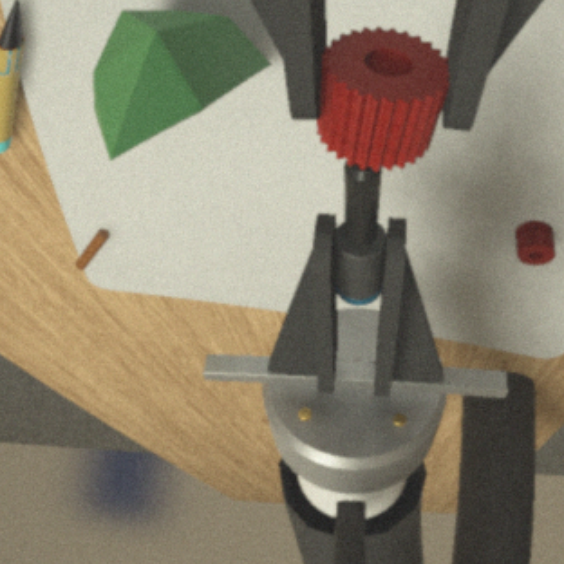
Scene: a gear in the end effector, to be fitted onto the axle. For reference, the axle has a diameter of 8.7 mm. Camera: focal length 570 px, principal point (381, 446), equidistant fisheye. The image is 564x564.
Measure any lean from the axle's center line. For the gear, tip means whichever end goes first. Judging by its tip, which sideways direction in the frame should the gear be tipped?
Right
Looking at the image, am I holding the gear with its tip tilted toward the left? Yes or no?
Yes
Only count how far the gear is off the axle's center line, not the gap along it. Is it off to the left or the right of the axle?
right
